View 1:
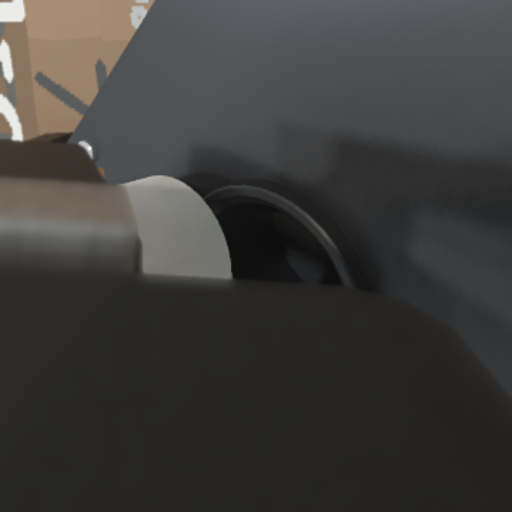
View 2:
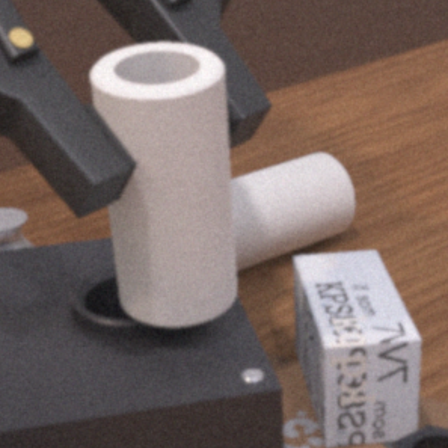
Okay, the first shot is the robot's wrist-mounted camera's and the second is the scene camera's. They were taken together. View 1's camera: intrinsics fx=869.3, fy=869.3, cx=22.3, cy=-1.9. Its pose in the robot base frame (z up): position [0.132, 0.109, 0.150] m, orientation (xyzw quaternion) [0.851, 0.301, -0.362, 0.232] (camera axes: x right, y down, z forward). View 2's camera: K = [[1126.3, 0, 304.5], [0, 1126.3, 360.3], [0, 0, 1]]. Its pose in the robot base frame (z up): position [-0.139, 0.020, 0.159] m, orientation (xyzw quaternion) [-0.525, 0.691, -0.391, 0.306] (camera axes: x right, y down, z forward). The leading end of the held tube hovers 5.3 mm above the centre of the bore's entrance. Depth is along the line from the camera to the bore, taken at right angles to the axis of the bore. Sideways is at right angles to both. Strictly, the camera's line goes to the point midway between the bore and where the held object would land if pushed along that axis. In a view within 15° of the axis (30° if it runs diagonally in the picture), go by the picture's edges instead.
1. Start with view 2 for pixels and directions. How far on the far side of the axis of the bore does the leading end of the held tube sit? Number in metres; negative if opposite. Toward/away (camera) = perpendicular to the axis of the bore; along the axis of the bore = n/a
-0.0136
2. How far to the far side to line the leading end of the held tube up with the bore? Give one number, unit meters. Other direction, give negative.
0.0136
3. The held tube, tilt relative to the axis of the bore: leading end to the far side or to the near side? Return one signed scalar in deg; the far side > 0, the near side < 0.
7
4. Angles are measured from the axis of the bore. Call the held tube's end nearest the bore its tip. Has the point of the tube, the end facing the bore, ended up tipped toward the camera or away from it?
Away from it
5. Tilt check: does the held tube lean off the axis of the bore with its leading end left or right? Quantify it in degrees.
Right, 1°
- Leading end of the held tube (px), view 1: (172, 251)
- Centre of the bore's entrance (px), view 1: (263, 286)
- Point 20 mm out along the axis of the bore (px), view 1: (191, 334)
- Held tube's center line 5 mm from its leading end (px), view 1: (152, 257)
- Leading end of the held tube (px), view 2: (178, 292)
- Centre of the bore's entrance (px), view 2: (141, 289)
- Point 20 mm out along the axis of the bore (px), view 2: (134, 216)
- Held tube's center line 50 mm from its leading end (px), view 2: (160, 97)
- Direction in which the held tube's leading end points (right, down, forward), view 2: [0.01, 0.79, 0.61]
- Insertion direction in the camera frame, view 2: [0.01, 0.86, 0.51]
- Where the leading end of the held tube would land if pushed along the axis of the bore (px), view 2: (180, 311)
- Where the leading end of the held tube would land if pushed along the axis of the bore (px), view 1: (190, 241)
